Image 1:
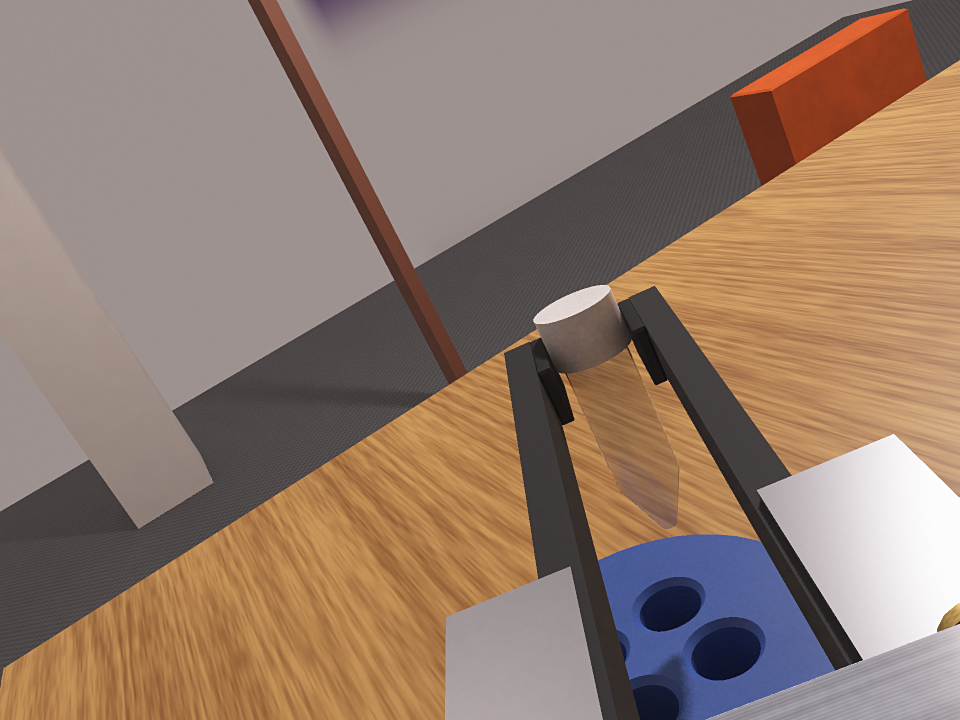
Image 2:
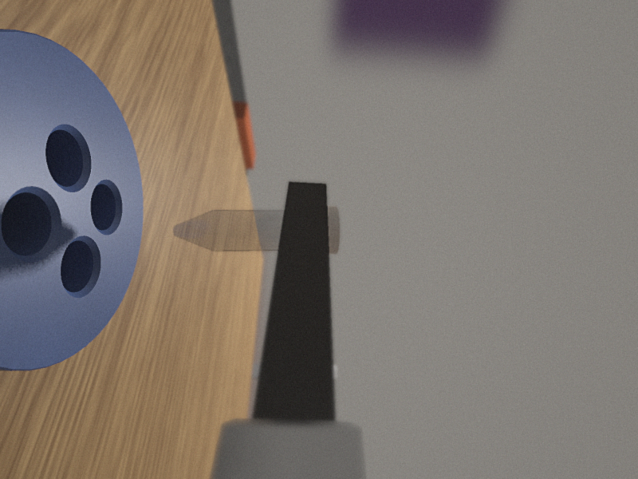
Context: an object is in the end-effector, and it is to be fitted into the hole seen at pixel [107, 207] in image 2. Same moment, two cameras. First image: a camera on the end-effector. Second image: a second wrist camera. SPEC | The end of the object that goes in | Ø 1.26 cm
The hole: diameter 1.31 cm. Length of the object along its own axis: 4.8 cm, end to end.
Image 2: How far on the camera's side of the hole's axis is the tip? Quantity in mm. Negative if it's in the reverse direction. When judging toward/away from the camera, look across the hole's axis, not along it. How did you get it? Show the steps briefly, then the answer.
Image 2: tip at (174, 230), hole at (107, 207)
Image 1: tip at (669, 524), hole at (667, 603)
Let g be the gap along the axis, d the offset away from image 2's camera, and s the offset downward in image 2
s ≈ 6.0 mm
In image 2 it looks 16.9 mm out along the axis: 0.87 g + 0.49 d - 0.01 s = 16.9
In image 1 it looks 6.9 mm across the axis (right is positive): 0.62 d + 0.79 s = 6.9
Solving: g = 17.5 mm, d = 3.5 mm
So: -3.5
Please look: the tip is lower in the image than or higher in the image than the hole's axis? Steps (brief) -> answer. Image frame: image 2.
Tip at (174, 230), hole at (107, 207)
Gap along the axis ≈ 17.4 mm
Pushed straight in, it lands at (114, 228)
Its miss has a component of 20.7 px down in the image
Scale that way ≈ 3.46 px/mm
Offset = 20.7 / 3.46 = 6.0 mm
So: Lower
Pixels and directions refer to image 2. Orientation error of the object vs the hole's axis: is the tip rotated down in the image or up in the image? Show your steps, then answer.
Tip at (174, 230)
30 mm back along its center line: (276, 230)
If it were straight, that would be at (276, 234)
The difference has a component of 4.2 px up in the image
At about 3.29 px/mm, that's 4.2 / 3.29 = 1.3 mm
Its back end leans asin(1.3 / 30) = 2° that way, so its tip points down in the image
So: Down
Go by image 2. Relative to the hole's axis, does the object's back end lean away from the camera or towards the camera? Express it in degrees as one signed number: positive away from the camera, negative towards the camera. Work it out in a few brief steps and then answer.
If it were straight, the object would be seen about 70° from end-on
It's seen about 73° from end-on
Its back end leans 73 - 70 = 3° away from the camera, so its tip points towards the camera
So: +3
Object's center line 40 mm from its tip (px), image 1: (589, 345)
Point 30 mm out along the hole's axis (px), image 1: (612, 485)
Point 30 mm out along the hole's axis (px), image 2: (214, 212)
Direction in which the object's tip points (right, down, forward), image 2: [-0.99, 0.01, -0.11]
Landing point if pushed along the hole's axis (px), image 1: (700, 591)
